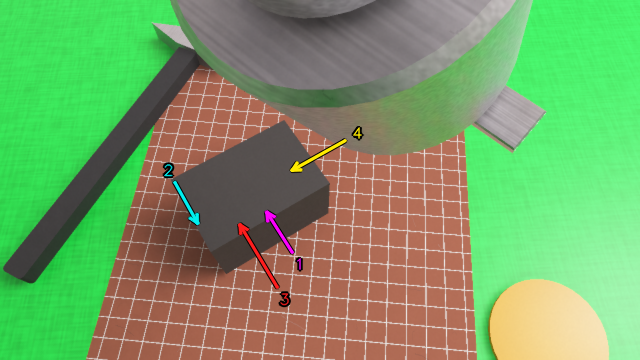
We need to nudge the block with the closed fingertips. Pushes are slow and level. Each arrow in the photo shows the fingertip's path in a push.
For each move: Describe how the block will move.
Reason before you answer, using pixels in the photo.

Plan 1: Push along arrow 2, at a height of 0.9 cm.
Center of mass: (255, 197)
Path: (174, 182) to (197, 223)
Looking along the push, its line passes 4.8 cm right of the center of mass.
Pushing on the right turns it counterclockwise.
Answer: It slides, and turns counterclockwise by about 20° (seen from above).
